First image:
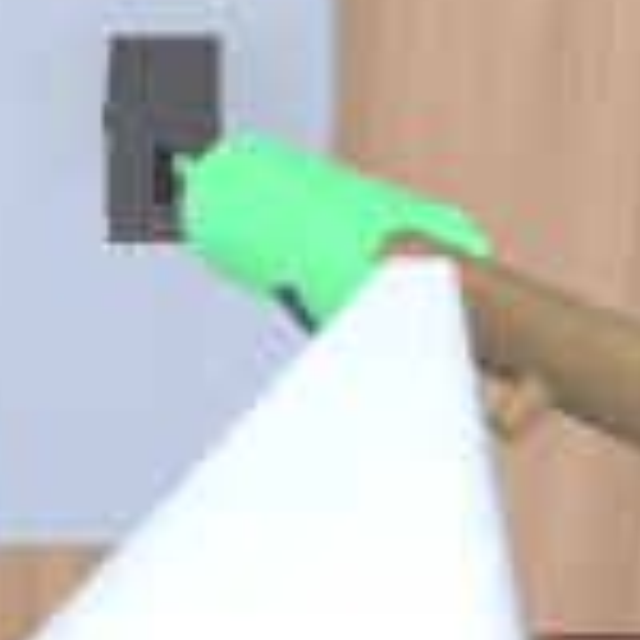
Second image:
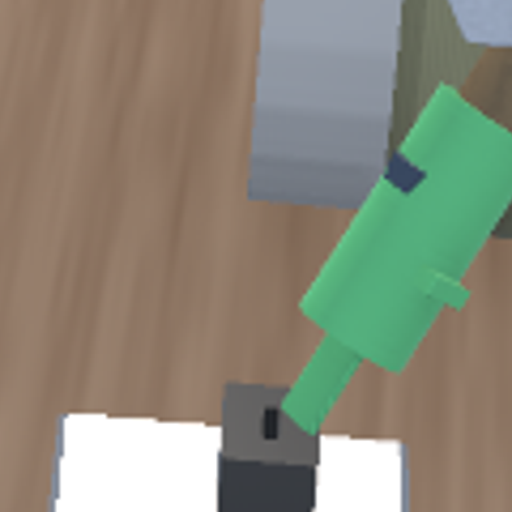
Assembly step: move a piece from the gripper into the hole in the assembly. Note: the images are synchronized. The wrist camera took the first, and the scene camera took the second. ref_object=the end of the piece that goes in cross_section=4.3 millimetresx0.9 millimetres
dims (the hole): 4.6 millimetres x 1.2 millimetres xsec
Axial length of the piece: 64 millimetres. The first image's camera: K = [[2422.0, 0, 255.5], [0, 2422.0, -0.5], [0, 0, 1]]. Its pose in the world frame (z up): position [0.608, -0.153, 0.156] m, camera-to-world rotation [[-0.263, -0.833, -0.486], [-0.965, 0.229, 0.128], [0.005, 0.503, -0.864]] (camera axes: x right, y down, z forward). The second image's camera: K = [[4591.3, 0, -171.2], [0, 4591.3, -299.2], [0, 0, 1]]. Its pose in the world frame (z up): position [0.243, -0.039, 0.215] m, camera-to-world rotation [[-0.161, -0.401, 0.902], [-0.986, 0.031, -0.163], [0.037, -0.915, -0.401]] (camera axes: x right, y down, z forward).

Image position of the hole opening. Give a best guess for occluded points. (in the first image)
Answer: (163,175)

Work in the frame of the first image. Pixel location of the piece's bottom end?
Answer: (192,181)

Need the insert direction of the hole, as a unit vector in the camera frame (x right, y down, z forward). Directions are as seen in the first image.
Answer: [-0.01, -0.50, 0.86]

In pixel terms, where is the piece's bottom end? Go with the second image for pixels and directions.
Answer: (296,421)

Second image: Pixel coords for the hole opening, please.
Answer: (271,423)

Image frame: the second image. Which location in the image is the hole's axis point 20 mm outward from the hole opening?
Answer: (291,190)

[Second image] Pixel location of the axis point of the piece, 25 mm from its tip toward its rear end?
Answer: (476,141)

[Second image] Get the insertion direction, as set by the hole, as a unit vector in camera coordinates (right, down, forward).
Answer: [-0.04, 0.92, 0.40]

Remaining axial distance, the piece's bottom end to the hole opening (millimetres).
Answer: 0 mm

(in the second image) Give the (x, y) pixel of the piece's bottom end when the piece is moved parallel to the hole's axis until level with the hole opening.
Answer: (296,426)

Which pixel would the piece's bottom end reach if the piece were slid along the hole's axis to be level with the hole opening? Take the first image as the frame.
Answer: (193,177)

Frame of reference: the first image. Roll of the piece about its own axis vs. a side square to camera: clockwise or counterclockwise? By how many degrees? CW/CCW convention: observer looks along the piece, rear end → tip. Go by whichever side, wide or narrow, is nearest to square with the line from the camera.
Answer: clockwise, 25 degrees

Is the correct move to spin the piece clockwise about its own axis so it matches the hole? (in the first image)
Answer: yes

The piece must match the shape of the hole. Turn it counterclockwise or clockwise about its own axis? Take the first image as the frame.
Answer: clockwise

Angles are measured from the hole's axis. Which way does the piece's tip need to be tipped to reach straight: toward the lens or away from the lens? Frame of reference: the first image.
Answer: Toward the lens, by 22°.

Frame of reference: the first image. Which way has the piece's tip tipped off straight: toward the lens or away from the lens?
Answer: Away from the lens, by 22°.

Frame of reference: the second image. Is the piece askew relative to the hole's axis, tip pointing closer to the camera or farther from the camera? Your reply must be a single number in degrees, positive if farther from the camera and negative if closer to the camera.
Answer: -22
